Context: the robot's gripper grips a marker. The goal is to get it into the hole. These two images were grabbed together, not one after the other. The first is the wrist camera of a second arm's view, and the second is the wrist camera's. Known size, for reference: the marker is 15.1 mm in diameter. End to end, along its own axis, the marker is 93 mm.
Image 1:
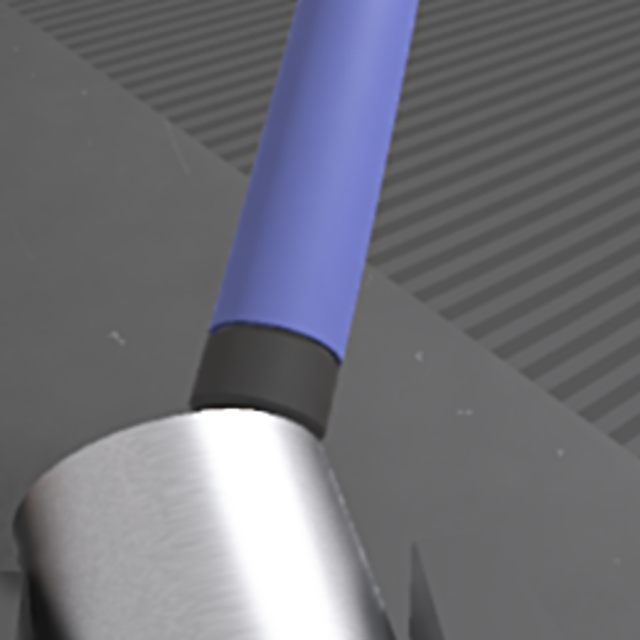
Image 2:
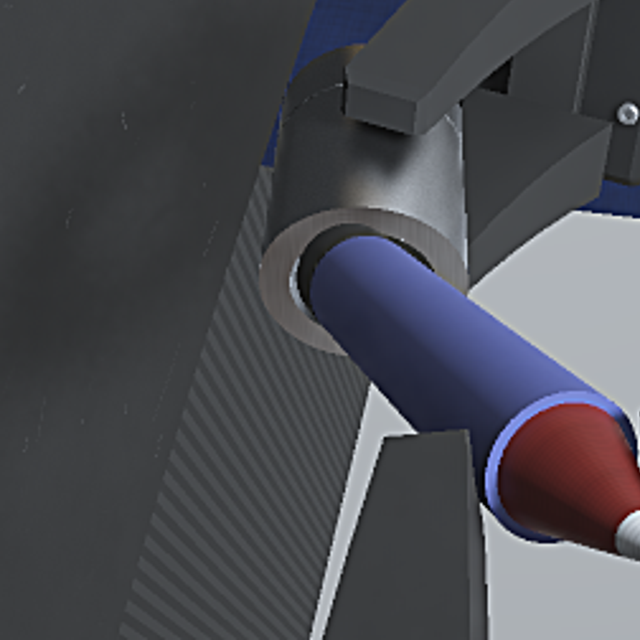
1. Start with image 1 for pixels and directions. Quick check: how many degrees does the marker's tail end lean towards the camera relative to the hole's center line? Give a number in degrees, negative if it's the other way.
+14

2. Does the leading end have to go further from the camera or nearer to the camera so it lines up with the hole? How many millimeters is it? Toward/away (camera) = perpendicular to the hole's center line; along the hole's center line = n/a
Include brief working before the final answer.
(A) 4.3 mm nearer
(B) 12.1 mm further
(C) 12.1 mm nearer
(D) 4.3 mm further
Image 1: leading end at [254, 428], hole at [172, 508]
Image 2: leading end at [346, 273], hole at [363, 286]
Let g be the gap along the axis, d the offset away from image 1's camera, and s the offset to the right in image 1
s ≈ 10.6 mm
In image 1 it looks 5.8 mm out along the axis: 0.87 g - 0.49 d + 0.02 s = 5.8
In image 2 it looks -2.5 mm across the axis (right is positive): -0.99 d + 0.17 s = -2.5
Solving: g = 8.9 mm, d = 4.3 mm
Answer: A

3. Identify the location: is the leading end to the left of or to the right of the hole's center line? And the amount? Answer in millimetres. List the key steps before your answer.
Leading end at [254, 428], hole at [172, 508]
Gap along the axis ≈ 8.8 mm
Pushed straight in, it lands at [278, 496]
Its miss has a component of 104.7 px to the right
Scale that way ≈ 9.91 px/mm
Offset = 104.7 / 9.91 = 10.6 mm
Answer: Right, 10.6 mm

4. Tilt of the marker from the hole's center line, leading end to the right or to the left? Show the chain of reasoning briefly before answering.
Leading end at [254, 428]
50 mm back along its center line: [346, 50]
If it were straight, that would be at [149, 124]
The difference has a component of 198.5 px to the right
At about 7.71 px/mm, that's 198.5 / 7.71 = 25.7 mm
Its tail end leans asin(25.7 / 50) = 31° that way, so its leading end points to the left
Answer: Left
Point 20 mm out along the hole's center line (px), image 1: [128, 354]
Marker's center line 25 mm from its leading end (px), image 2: [399, 322]
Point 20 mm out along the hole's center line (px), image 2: [359, 384]
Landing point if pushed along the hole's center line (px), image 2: [348, 231]

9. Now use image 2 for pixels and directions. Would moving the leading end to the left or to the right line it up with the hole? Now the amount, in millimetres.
Right, 2.6 mm

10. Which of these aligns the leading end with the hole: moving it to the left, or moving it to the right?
Right
